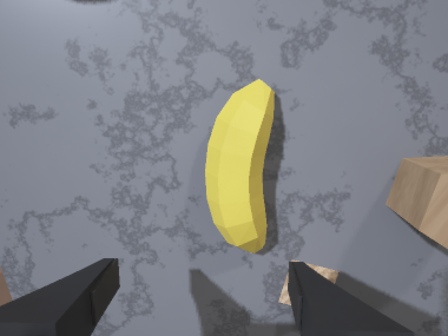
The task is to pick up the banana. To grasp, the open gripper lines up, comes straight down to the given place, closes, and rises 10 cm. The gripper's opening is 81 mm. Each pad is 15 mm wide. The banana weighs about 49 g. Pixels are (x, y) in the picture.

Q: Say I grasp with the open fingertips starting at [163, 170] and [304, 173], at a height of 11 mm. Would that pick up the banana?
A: Yes
